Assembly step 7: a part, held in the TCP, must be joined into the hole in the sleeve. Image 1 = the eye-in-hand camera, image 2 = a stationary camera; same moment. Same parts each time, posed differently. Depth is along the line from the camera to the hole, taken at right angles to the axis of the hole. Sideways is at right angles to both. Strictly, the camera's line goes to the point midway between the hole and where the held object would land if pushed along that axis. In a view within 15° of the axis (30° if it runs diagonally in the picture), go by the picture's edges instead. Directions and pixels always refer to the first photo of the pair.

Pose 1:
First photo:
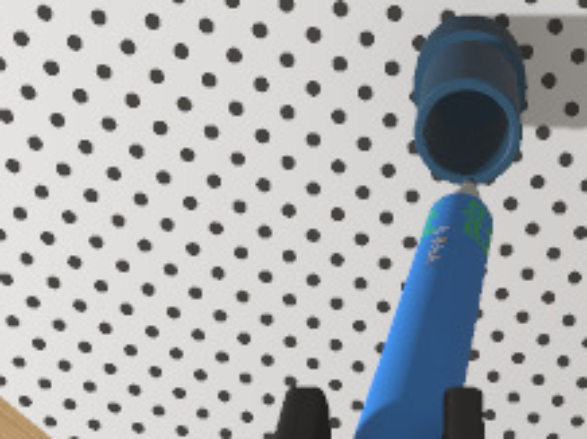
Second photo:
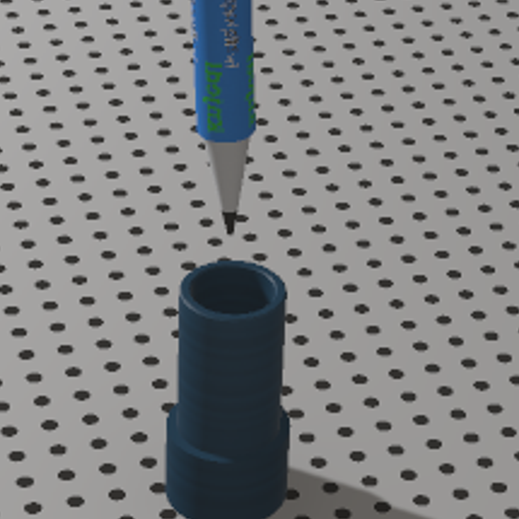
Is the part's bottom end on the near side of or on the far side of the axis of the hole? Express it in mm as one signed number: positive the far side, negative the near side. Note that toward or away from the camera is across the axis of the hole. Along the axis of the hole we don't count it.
3.8
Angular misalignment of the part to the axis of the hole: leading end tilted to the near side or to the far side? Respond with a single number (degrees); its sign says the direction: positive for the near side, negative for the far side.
0
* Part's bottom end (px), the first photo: (471, 180)
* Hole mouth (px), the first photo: (468, 134)
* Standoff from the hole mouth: 15.0 mm

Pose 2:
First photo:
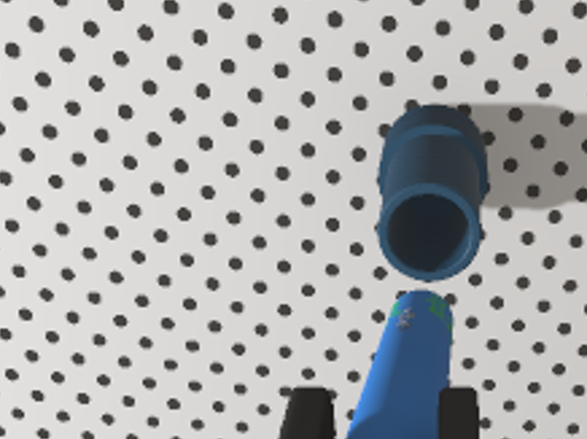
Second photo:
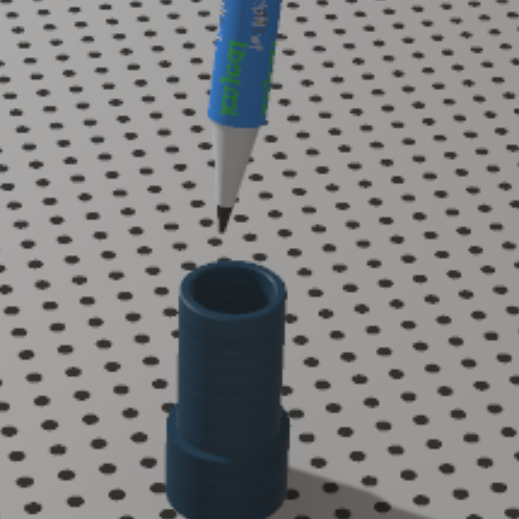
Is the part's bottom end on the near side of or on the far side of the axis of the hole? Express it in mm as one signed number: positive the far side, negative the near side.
5.6
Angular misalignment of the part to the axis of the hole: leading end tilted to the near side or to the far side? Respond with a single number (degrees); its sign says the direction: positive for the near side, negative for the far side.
-14
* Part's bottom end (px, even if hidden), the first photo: (427, 295)
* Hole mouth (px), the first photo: (429, 234)
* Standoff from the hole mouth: 16.1 mm

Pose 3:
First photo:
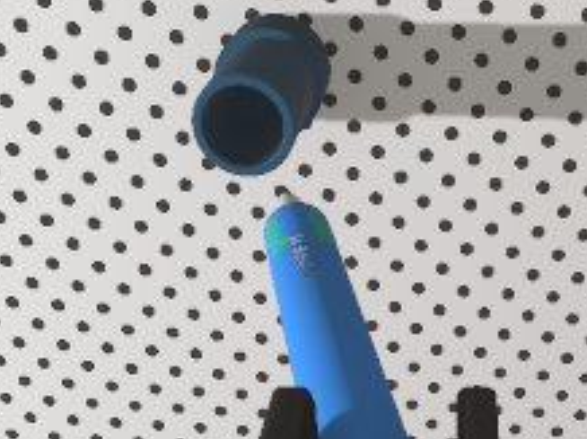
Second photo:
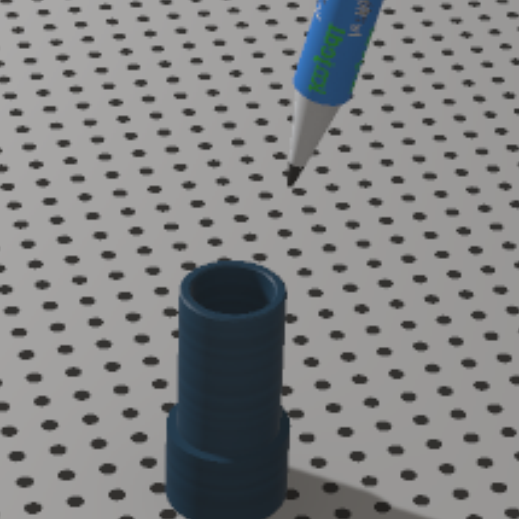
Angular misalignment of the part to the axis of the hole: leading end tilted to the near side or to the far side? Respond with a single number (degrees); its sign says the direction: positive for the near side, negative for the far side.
-8
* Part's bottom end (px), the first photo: (285, 191)
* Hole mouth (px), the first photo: (243, 127)
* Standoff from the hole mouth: 28.6 mm

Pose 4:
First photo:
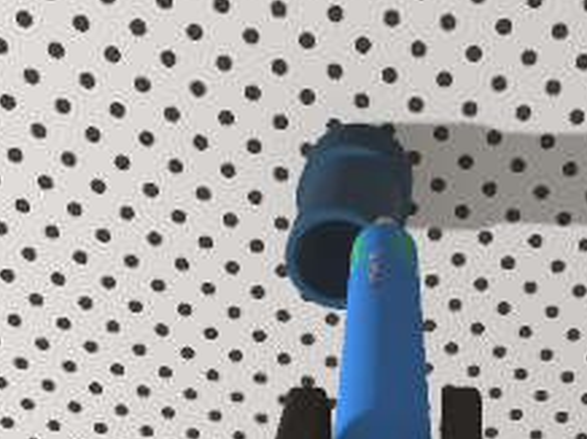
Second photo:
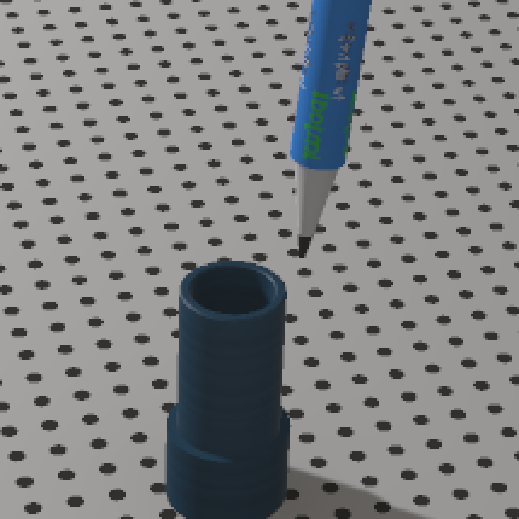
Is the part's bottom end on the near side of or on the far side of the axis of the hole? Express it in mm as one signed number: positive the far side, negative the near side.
-12.3
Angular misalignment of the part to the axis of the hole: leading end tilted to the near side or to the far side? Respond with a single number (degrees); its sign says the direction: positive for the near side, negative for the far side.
-5
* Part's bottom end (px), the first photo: (385, 216)
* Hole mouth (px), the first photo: (338, 261)
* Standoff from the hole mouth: 4.1 mm
